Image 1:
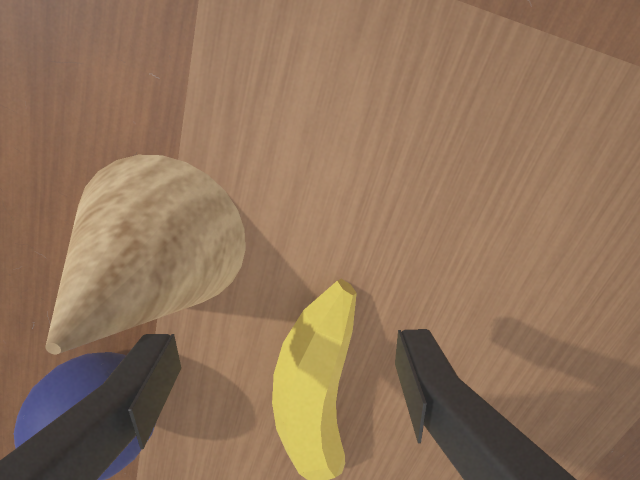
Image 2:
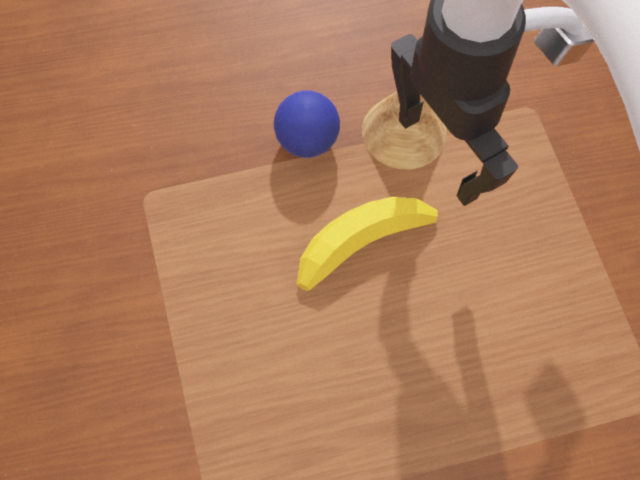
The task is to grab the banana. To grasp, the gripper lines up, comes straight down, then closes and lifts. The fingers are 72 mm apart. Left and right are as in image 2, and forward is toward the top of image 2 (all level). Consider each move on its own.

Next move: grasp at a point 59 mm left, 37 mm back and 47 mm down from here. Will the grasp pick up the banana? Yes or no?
Yes

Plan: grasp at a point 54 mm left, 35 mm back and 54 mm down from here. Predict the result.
It's held firmly, and lifts cleanly.

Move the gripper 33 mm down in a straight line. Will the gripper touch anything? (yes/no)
yes

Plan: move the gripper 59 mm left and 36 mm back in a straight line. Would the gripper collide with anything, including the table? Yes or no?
No
